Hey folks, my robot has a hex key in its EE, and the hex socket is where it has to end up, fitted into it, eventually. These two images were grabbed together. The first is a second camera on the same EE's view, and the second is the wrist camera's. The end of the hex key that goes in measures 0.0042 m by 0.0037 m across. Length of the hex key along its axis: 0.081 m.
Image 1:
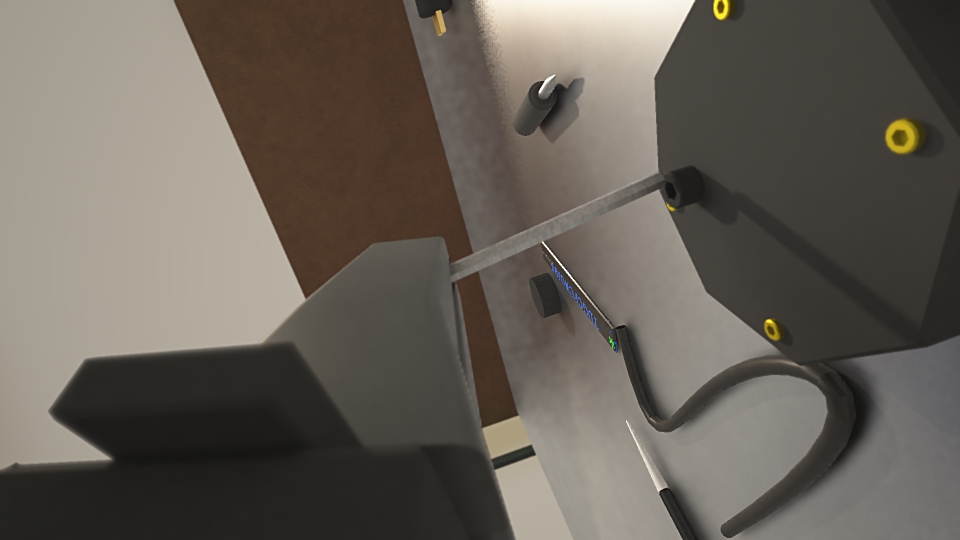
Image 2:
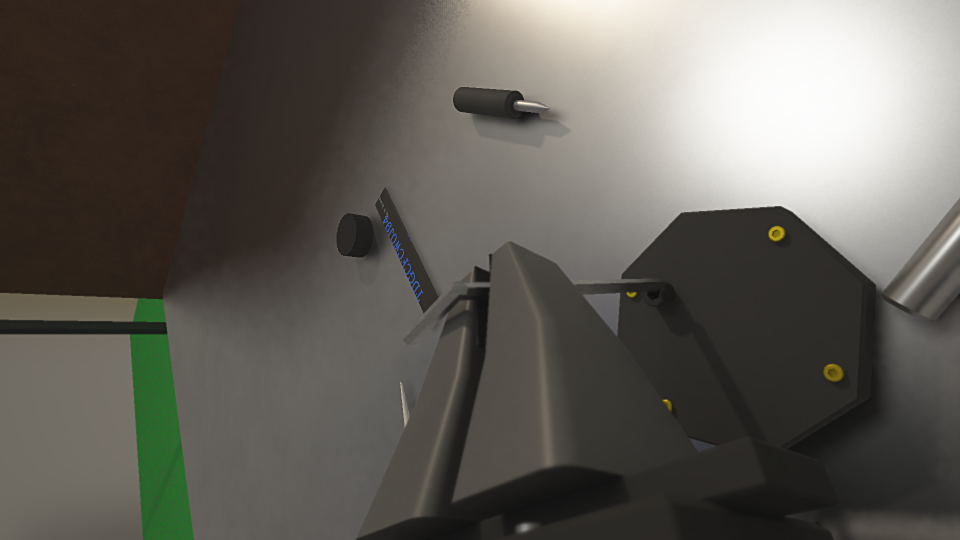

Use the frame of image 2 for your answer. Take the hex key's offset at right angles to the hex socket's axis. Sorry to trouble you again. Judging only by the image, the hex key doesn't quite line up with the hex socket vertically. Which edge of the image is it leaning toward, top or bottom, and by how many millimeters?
Top, 2.9 mm
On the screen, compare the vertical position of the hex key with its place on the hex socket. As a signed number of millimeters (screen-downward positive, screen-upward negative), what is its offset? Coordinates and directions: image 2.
-2.9 mm
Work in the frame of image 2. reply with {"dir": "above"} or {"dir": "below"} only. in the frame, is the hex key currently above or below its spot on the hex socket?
{"dir": "above"}
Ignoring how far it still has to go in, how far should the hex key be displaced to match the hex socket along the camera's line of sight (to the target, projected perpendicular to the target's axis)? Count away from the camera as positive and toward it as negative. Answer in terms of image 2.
+2.3 mm
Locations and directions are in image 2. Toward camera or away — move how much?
2.3 mm away from the camera.
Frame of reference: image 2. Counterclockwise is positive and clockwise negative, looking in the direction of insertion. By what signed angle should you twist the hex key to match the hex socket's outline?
-9°
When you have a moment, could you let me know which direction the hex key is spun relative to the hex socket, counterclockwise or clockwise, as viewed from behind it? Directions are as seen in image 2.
Counterclockwise
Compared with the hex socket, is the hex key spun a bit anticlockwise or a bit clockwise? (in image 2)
anticlockwise
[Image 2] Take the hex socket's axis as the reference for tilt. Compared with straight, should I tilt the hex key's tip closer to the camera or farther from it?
Farther from the camera.
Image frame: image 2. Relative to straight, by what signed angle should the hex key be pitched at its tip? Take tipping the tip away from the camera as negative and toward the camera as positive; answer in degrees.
-5°
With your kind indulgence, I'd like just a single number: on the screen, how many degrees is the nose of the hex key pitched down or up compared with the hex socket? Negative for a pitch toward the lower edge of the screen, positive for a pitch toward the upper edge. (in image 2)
+6°
